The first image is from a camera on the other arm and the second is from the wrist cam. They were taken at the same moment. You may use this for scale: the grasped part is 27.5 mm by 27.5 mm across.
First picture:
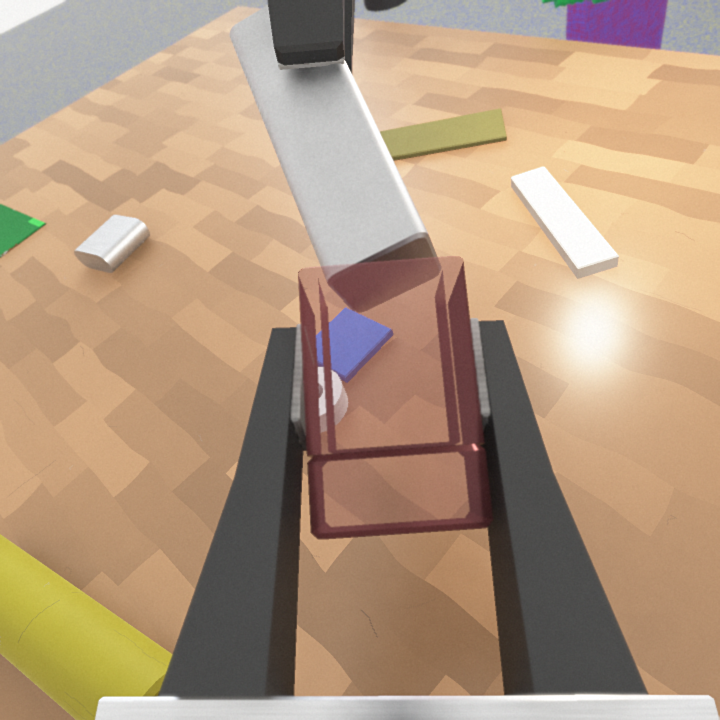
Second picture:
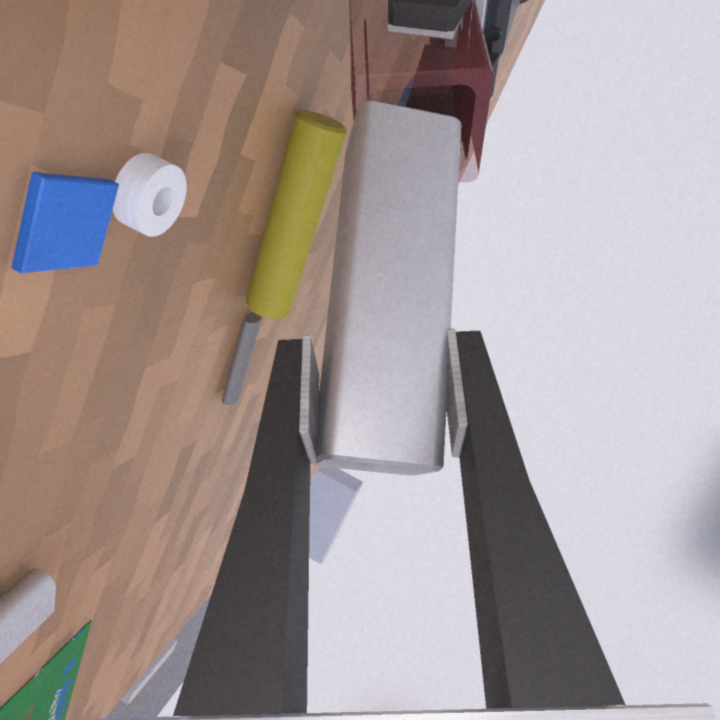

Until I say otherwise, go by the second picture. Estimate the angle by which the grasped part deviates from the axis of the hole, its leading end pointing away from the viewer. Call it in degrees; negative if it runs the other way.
-16.1
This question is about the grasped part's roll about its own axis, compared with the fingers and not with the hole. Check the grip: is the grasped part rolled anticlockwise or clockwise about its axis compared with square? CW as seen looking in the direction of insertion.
Clockwise
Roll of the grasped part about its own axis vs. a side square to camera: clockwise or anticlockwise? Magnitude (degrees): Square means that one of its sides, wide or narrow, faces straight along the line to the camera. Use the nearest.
Clockwise, 10.9°
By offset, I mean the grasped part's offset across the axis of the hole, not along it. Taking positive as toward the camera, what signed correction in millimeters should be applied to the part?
-3.1 mm
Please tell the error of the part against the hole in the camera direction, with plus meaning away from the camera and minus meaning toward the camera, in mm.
-3.1 mm
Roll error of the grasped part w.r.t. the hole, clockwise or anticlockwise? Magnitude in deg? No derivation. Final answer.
Clockwise, 13.7°
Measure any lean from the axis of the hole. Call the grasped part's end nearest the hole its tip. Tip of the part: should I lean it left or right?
Left.
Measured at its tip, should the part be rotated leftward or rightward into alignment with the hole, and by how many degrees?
Leftward, 8.9°
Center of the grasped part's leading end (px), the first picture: [388, 278]
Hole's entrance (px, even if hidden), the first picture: [380, 288]
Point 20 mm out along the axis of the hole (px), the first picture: [374, 214]
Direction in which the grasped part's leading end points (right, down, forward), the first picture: [0.35, 0.88, -0.33]
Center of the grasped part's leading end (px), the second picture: [400, 138]
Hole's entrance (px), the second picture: [419, 134]
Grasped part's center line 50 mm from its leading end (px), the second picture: [386, 310]
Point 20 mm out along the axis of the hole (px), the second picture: [425, 183]
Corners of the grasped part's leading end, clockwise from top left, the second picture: [362, 98], [460, 117], [431, 172], [347, 157]
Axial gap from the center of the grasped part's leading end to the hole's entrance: 4.7 mm
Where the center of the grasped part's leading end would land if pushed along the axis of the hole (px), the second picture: [399, 128]
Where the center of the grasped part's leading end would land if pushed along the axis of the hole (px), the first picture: [390, 295]
